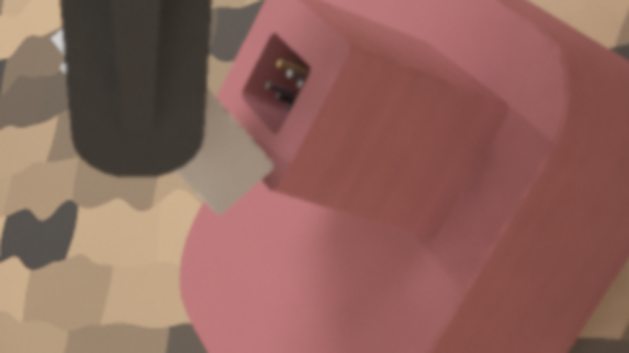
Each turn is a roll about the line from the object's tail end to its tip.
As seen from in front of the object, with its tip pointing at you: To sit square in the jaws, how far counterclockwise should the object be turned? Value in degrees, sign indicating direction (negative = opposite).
27
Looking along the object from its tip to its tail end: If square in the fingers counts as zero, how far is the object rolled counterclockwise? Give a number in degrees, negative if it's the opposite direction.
-27
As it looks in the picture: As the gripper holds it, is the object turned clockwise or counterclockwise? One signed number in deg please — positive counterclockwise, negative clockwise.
27
